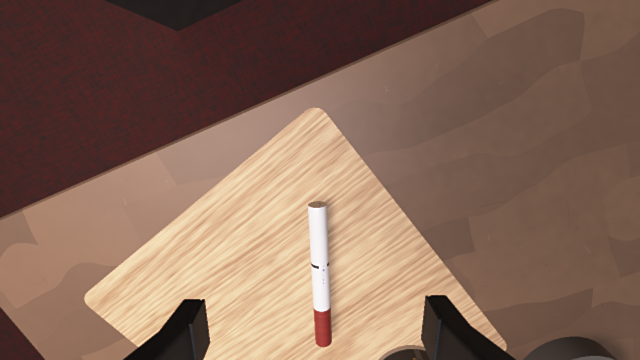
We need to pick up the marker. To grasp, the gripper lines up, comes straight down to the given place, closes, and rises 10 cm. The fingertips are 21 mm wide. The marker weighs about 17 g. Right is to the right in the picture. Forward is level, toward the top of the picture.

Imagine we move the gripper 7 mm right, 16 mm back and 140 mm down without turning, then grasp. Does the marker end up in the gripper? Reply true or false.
true

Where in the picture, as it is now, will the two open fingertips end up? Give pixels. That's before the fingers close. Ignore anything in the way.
(271, 219) and (374, 218)

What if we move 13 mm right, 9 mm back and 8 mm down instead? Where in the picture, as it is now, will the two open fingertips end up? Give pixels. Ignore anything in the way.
(245, 325) and (443, 322)

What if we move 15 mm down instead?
(218, 297) and (411, 294)

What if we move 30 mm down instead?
(227, 278) and (402, 275)

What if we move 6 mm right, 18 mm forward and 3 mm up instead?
(215, 287) and (443, 283)
